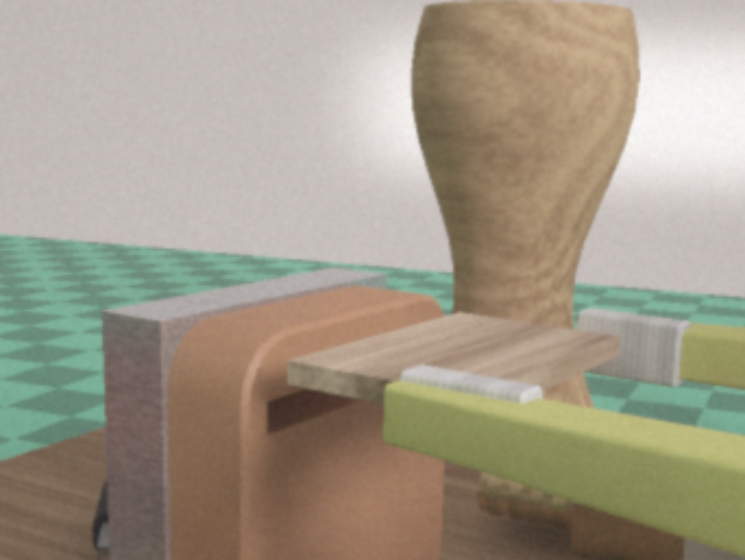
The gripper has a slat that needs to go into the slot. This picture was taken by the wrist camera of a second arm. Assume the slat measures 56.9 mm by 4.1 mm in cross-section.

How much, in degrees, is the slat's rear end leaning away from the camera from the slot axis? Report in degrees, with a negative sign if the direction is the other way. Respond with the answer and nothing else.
-1.1

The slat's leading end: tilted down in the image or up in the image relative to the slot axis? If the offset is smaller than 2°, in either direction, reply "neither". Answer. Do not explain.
neither

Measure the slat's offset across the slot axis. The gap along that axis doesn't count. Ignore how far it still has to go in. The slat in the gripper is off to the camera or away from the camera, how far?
To the camera, 9.9 mm.

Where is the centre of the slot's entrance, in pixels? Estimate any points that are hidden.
[360, 385]

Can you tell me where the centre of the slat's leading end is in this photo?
[382, 344]

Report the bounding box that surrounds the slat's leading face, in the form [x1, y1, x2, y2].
[286, 312, 459, 383]

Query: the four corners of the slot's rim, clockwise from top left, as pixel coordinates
[267, 401], [435, 345], [434, 373], [267, 435]

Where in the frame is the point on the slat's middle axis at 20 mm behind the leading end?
[473, 359]

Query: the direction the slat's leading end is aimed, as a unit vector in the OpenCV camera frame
[-0.83, -0.14, 0.54]

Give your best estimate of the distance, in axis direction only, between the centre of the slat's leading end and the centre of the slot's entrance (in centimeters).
0.97

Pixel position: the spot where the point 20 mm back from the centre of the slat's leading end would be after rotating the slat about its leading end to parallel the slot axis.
[474, 359]

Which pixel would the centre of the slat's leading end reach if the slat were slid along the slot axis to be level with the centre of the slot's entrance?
[340, 337]

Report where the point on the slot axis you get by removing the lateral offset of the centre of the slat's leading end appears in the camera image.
[400, 393]
